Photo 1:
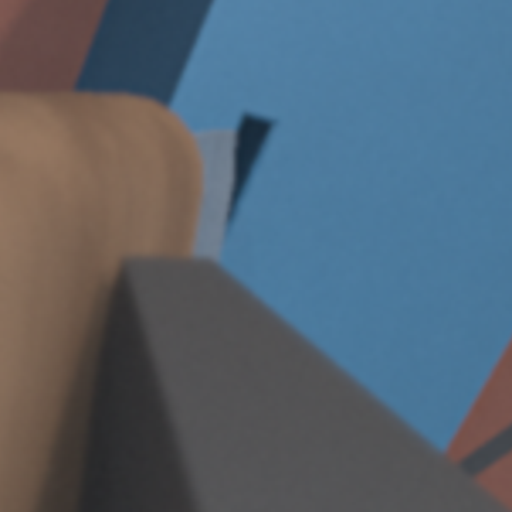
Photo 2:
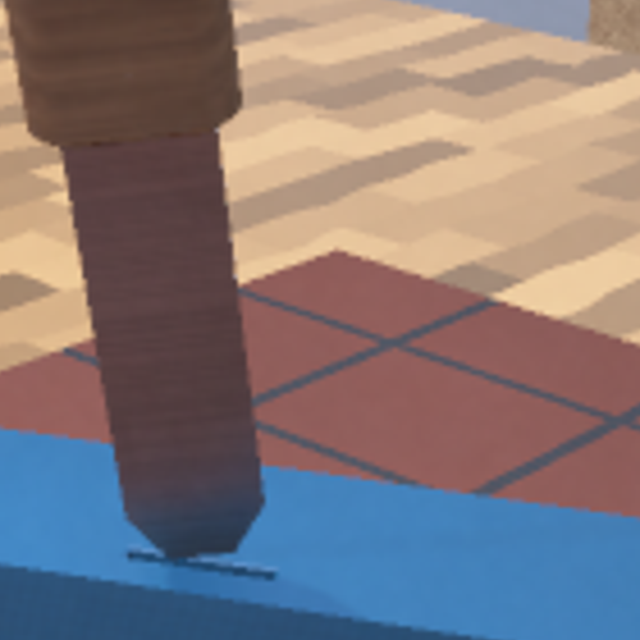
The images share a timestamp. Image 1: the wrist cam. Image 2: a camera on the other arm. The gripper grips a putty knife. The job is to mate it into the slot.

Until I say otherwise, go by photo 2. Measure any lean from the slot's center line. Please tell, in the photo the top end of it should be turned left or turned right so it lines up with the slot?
right
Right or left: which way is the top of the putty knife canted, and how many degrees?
Left, 8 degrees
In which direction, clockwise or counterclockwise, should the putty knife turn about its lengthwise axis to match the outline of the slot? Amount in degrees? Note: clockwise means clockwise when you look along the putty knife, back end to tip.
Clockwise, 15°
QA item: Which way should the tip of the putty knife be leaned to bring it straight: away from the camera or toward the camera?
The tip should be leaned 22° toward the camera.
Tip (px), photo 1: (222, 224)
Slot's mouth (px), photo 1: (214, 220)
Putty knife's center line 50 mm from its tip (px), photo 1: (120, 284)
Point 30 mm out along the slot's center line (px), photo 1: (306, 328)
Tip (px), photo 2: (201, 554)
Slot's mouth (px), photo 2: (200, 563)
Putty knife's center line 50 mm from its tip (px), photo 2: (154, 237)
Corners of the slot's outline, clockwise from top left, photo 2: (130, 547), (276, 569), (272, 579), (125, 556)
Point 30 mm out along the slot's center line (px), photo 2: (213, 328)
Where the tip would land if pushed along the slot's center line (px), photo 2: (201, 561)
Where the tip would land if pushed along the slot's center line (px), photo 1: (219, 221)
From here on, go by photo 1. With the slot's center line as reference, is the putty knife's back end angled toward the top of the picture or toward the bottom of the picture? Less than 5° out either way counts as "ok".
Up
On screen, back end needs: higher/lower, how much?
Lower, 9°
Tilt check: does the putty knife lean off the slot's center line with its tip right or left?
Right
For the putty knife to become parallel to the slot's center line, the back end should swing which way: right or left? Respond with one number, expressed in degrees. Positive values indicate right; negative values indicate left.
21
